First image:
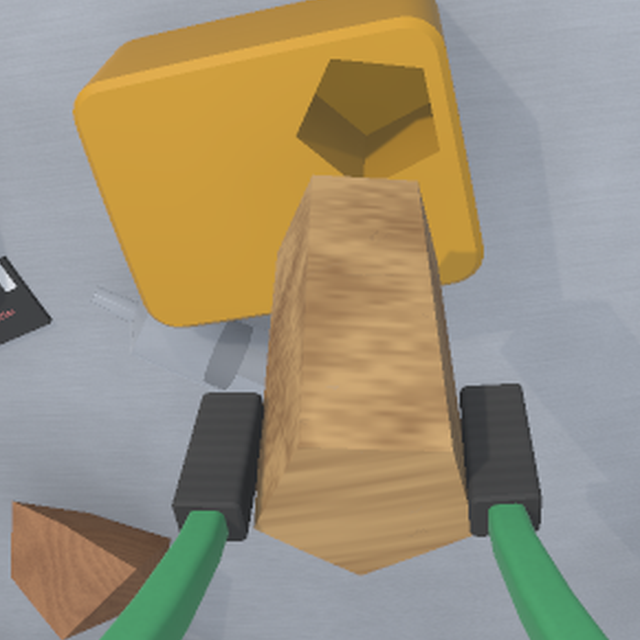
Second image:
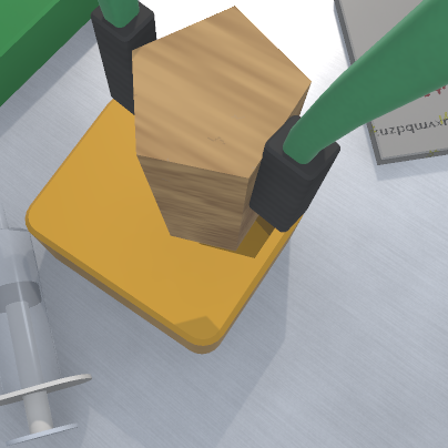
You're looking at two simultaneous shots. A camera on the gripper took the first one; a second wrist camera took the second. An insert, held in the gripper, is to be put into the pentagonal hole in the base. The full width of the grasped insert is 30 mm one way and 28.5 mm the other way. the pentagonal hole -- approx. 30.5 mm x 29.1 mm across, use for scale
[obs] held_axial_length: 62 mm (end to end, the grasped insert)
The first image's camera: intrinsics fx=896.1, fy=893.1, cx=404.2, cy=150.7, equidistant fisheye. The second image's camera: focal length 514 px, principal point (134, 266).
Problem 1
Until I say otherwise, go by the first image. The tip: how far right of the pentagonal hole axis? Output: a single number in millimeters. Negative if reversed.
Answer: -0.8
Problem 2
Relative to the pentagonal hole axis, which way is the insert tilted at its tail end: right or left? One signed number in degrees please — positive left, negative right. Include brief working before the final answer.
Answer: Tip at (359, 236)
50 mm back along its center line: (366, 443)
If it were straight, that would be at (349, 419)
The difference has a component of 18.0 px right
At about 7.28 px/mm, that's 18.0 / 7.28 = 2.5 mm
Its tail end leans asin(2.5 / 50) = 3° that way, so its tip points left
So: -3
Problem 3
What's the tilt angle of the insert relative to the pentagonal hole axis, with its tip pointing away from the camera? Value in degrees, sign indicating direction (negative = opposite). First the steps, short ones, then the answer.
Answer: If it were straight, the insert would be seen about 30° from end-on
It's seen about 36° from end-on
Its tail end leans 36 - 30 = 6° away from the camera, so its tip points toward the camera
So: -6
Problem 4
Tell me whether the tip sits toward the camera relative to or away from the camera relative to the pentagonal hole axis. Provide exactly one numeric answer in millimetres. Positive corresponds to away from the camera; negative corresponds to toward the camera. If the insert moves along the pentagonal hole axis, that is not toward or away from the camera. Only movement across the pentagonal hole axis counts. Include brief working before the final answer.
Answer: The first image: tip at (359, 236), pentagonal hole at (370, 122)
The second image: tip at (214, 200), pentagonal hole at (236, 215)
Let g be the gap along the axis, d the offset away from the first image's camera, and s the offset to the right in the first image
s ≈ -0.8 mm
In the first image it looks 21.1 mm out along the axis: 0.39 g + 0.92 d + 0.01 s = 21.1
In the second image it looks 3.0 mm out along the axis: 0.35 g - 0.75 d - 0.56 s = 3.0
Solving: g = 29.6 mm, d = 10.4 mm
So: +10.4
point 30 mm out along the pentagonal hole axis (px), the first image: (366, 187)
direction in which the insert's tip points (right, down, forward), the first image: [-0.06, -0.50, 0.86]
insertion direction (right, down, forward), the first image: [-0.01, -0.42, 0.91]
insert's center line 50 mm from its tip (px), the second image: (212, 124)
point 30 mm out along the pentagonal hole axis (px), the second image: (244, 178)
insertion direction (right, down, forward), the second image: [0.12, 0.25, 0.96]
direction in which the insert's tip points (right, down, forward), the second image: [0.16, 0.16, 0.97]
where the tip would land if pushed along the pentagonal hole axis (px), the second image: (211, 233)
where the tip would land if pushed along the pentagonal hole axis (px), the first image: (364, 167)
